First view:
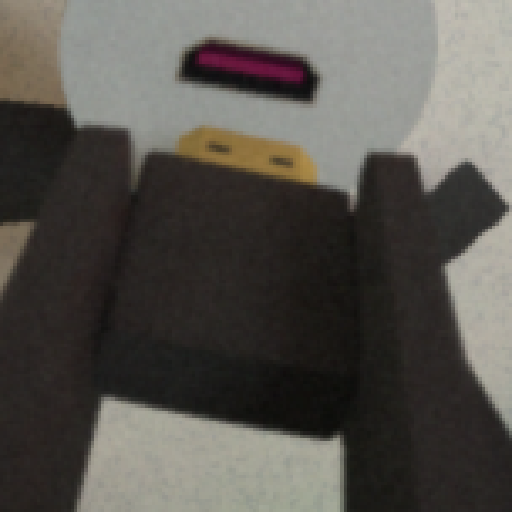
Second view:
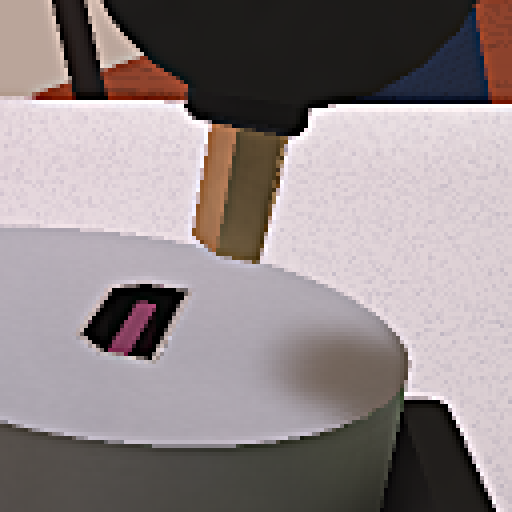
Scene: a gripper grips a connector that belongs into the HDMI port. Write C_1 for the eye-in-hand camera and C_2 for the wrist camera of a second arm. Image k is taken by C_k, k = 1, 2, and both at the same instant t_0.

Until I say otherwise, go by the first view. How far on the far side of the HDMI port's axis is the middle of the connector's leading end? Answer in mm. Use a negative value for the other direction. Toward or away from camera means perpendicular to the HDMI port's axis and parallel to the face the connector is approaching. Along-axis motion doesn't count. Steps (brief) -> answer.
The first view: tip at [247, 153], HDMI port at [251, 70]
The second view: tip at [235, 218], HDMI port at [134, 317]
Let g be the gap along the axis, d the offset away from the first view's camera, and s the offset to the right in the first view
s ≈ -1.9 mm
In the first view it looks 8.2 mm out along the axis: 0.41 g + 0.91 d + 0.02 s = 8.2
In the second view it looks 7.2 mm out along the axis: 0.94 g + 0.08 d + 0.33 s = 7.2
Solving: g = 7.9 mm, d = 5.5 mm
Answer: 5.5
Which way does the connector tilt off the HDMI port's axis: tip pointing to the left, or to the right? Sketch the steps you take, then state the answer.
Tip at [247, 153]
30 mm back along its center line: [228, 338]
If it were straight, that would be at [275, 334]
The difference has a component of 46.9 px to the left
At about 13.15 px/mm, that's 46.9 / 13.15 = 3.6 mm
Its rear end leans asin(3.6 / 30) = 7° that way, so its tip points to the right
Answer: Right
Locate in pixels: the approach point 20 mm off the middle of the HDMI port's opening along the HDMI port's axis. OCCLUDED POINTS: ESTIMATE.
[269, 161]
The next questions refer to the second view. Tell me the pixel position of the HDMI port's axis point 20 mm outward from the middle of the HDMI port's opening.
[171, 22]
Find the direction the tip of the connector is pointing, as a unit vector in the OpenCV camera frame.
[-0.13, 0.96, 0.26]
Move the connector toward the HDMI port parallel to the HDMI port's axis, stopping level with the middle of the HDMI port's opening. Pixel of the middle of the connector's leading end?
[219, 330]
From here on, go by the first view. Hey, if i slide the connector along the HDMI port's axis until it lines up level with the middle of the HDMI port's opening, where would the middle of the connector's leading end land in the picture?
[241, 119]
